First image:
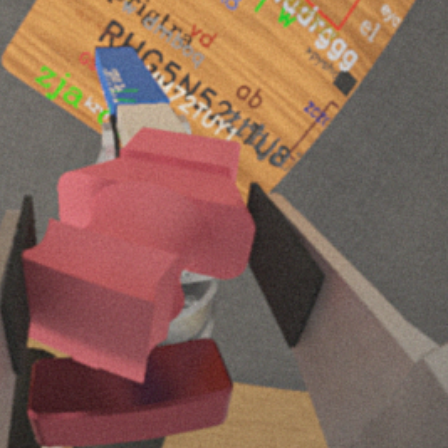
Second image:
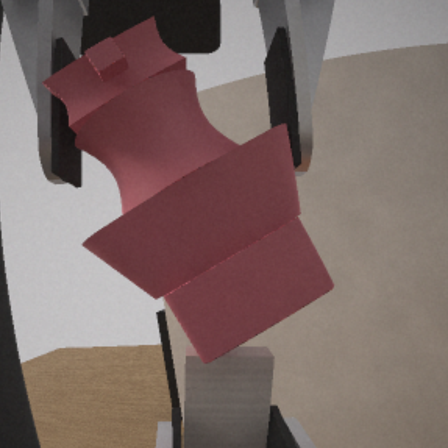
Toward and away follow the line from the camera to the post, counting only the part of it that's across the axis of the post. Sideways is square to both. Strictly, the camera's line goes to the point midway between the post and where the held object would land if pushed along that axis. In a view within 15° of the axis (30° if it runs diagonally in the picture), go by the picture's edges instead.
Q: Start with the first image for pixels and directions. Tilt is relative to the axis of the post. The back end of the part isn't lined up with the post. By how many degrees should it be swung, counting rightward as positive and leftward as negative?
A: +28°
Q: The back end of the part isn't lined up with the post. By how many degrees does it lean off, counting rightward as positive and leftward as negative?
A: -28°
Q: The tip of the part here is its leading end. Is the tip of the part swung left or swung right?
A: It's swung right.
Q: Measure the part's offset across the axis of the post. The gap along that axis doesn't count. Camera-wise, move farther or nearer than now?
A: Nearer
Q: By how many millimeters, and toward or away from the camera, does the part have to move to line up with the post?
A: 4 mm toward the camera.
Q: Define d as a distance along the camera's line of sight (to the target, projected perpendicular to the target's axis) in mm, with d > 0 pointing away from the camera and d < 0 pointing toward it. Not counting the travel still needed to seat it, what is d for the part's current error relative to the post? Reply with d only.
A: 4
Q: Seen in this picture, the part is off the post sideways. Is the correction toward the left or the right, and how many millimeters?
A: Toward the left, 5 mm
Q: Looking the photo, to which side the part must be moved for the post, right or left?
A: Left
